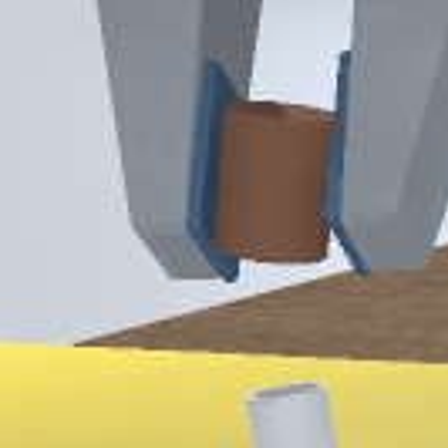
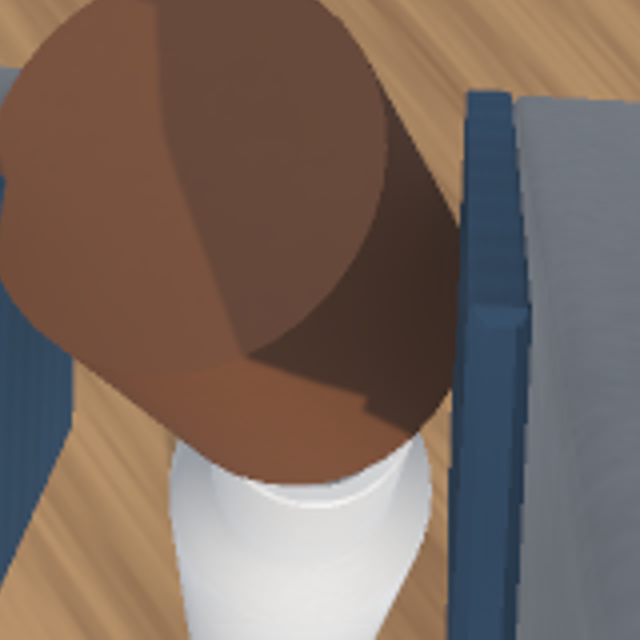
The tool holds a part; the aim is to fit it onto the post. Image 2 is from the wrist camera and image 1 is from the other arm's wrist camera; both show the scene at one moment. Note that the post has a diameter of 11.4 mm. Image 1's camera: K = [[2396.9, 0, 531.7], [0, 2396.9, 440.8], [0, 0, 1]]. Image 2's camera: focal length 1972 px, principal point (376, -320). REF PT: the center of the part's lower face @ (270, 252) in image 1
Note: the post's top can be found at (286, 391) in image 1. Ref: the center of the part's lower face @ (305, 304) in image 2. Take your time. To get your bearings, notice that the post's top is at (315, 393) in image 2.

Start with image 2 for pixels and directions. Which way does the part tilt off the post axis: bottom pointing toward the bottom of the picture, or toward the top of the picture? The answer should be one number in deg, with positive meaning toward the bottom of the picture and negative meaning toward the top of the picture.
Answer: +1
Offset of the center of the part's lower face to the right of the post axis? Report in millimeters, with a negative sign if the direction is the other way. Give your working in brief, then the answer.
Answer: Bottom at (305, 304), post at (315, 393)
Gap along the axis ≈ 19.3 mm
Pushed straight on, it lands at (294, 399)
Its miss has a component of 21.2 px to the left
Scale that way ≈ 18.76 px/mm
Offset = 21.2 / 18.76 = 1.1 mm
=> -1.1
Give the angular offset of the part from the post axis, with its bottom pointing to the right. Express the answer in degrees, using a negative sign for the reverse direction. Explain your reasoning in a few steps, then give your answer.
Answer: Bottom at (305, 304)
10 mm back along its center line: (247, 236)
If it were straight, that would be at (313, 239)
The difference has a component of 65.5 px to the left
At about 24.55 px/mm, that's 65.5 / 24.55 = 2.7 mm
Its top leans asin(2.7 / 10) = 16° that way, so its bottom points to the right
=> +16
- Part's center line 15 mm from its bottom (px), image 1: (280, 143)
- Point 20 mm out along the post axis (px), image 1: (261, 248)
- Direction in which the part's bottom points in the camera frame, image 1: [-0.12, 0.96, 0.26]
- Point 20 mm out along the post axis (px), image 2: (331, 293)
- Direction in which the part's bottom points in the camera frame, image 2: [0.21, 0.54, 0.82]
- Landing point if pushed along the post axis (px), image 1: (294, 389)
